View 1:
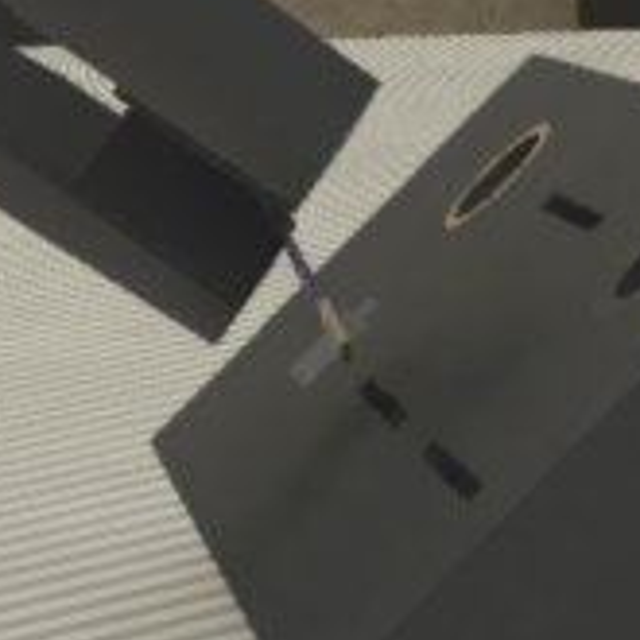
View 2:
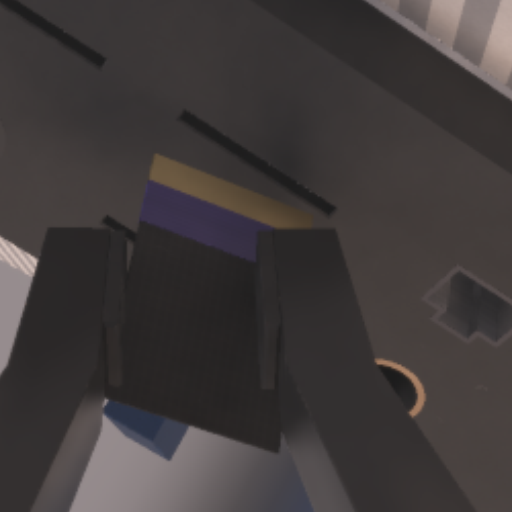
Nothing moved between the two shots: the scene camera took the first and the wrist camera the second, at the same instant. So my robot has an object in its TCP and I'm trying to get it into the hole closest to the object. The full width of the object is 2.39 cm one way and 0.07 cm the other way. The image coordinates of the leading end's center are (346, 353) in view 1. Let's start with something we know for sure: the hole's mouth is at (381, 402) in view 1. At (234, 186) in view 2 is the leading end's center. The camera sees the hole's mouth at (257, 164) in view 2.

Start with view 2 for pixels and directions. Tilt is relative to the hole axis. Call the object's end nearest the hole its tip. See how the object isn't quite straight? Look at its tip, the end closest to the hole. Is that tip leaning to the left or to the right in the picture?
Left

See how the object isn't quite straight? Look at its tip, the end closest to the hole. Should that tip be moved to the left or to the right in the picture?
Right

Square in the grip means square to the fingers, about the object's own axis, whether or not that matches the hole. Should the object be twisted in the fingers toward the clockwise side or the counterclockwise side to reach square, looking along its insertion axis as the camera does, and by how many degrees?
the counterclockwise side, 25 degrees

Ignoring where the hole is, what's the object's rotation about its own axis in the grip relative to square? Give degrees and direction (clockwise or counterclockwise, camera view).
25° clockwise

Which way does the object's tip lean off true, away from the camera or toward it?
Toward

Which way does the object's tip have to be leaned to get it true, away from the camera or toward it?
Away
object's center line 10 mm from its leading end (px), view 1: (293, 253)
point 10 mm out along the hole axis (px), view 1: (301, 323)
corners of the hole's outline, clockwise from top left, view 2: (184, 110), (335, 208), (328, 216), (178, 119)
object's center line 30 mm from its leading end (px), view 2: (197, 395)
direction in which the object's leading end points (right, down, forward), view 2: [0.17, -0.86, 0.48]
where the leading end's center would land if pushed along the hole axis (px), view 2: (243, 162)
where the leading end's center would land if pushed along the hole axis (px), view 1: (391, 397)

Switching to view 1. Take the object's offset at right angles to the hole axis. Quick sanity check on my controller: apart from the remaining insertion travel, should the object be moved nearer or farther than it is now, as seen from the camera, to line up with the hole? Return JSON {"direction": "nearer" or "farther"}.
{"direction": "farther"}
